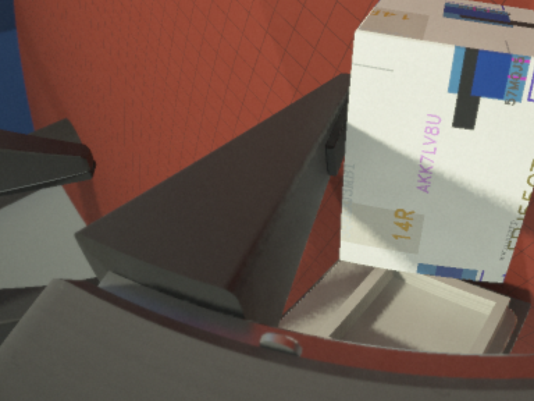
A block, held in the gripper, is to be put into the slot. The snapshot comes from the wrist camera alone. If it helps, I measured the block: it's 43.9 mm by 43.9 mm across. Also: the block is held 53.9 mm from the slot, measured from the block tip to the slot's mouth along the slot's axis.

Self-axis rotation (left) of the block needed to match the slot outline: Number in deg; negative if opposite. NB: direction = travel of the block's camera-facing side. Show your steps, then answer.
Across its tip, its midline runs from [355, 212] to [497, 232]
Matched to the slot, that would run from [366, 197] to [493, 250]
So it's rolled about 23° right
=> 23
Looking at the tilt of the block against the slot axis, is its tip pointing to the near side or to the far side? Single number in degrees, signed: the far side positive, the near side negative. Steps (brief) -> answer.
If it were straight, the block would be seen about 45° from end-on
It's seen about 49° from end-on
Its tail end leans 49 - 45 = 4° to the far side, so its tip points to the near side
=> -4
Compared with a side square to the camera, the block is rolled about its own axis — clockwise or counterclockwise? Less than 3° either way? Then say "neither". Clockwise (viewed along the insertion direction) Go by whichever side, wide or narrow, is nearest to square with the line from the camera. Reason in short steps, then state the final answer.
Across its tip, its midline runs from [355, 212] to [497, 232]
Square to the camera, that would run from [356, 210] to [498, 234]
So it's rolled about 2° counterclockwise
=> neither
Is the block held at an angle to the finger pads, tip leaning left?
Yes
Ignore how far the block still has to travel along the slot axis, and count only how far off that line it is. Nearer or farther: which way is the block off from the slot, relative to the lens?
Farther
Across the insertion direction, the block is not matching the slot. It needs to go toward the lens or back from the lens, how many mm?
Toward the lens, 2.4 mm.
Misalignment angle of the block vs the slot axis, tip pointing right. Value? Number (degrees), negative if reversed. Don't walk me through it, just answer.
-5
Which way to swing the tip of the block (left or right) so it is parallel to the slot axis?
Right
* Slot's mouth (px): [415, 322]
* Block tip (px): [426, 224]
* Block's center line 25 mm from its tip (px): [438, 158]
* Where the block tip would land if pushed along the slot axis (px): [420, 317]
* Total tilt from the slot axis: 6°
